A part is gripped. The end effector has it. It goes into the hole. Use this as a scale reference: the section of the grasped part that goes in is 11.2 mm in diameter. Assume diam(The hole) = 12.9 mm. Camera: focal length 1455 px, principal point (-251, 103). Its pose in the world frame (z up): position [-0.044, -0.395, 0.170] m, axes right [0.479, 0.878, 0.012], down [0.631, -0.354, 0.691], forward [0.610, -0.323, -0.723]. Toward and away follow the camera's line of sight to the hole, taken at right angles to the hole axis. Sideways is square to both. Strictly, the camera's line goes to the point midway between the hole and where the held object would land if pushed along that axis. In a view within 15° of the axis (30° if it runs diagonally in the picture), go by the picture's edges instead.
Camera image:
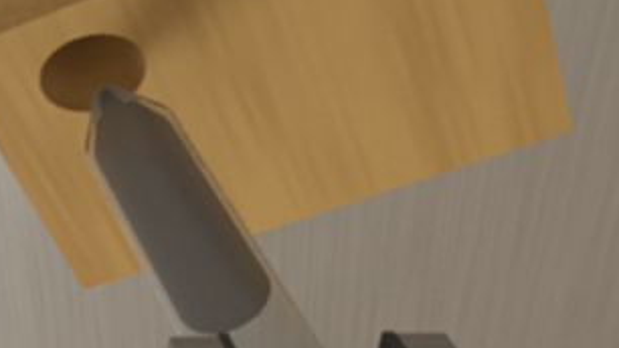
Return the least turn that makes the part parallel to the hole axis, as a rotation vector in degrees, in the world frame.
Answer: [10, 6, 0]
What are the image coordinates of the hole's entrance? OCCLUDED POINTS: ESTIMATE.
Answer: (92, 74)
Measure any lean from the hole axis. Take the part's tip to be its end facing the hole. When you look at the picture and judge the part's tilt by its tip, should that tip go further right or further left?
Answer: The tip should go further right.
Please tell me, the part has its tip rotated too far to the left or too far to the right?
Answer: Too far to the left.
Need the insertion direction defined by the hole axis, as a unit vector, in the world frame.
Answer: [0.00, 0.00, -1.00]
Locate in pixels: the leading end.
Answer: (104, 93)
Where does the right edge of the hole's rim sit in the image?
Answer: (146, 60)
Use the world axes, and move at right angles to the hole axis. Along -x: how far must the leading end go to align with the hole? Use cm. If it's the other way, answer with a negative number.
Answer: 0.18
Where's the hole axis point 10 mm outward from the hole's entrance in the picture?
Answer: (108, 132)
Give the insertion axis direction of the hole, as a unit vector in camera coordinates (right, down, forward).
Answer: [-0.01, -0.69, 0.72]
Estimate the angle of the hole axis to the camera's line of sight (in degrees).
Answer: 44°
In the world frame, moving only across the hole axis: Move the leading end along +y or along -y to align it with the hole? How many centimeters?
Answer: -y, 0.05 cm
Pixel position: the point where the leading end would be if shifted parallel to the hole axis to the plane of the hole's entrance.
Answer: (101, 82)
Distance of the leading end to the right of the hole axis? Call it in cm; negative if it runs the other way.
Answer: 0.08
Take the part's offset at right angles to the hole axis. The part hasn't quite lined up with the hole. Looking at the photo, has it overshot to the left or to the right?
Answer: It has overshot to the right.
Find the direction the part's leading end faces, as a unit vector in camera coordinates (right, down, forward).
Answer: [-0.11, -0.55, 0.83]
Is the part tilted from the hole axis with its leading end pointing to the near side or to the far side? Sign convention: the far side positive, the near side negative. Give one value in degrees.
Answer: 8
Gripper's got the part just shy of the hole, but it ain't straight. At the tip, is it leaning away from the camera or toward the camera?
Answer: Away
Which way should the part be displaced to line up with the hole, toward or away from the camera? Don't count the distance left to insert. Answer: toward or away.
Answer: toward
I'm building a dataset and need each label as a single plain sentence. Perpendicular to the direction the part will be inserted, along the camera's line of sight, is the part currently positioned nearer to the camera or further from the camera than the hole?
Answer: It is positioned further from the camera.
